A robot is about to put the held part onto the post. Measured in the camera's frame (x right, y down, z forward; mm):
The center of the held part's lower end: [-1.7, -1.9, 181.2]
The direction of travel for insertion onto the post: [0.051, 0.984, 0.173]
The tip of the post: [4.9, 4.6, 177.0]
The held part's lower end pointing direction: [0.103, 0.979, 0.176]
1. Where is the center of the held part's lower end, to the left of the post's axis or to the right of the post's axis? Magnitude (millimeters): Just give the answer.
Left, 6.3 mm
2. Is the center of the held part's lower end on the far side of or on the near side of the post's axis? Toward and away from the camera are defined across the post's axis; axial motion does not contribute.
Far side
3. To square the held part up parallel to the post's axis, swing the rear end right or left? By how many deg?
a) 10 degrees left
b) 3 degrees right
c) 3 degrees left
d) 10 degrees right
b
